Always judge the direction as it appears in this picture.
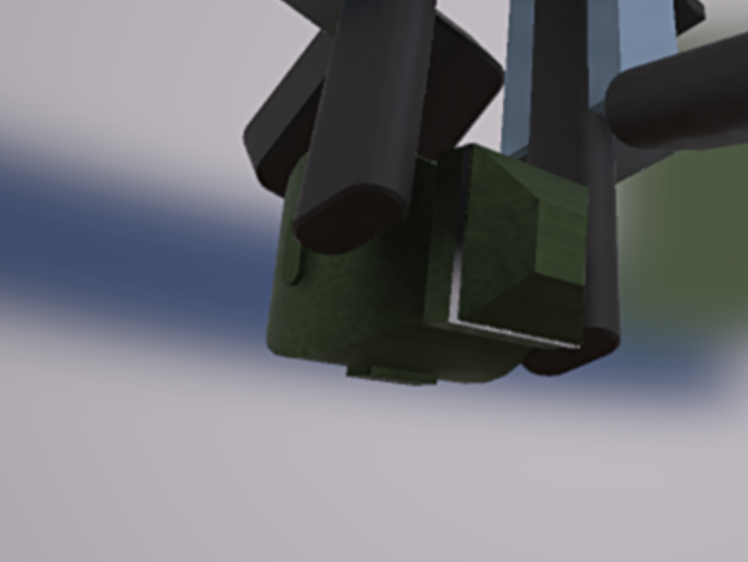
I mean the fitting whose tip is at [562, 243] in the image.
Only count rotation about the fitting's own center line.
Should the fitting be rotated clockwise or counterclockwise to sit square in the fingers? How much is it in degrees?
15° clockwise
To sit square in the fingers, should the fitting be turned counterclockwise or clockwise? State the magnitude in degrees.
15° clockwise
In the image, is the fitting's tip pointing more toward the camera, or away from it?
Toward
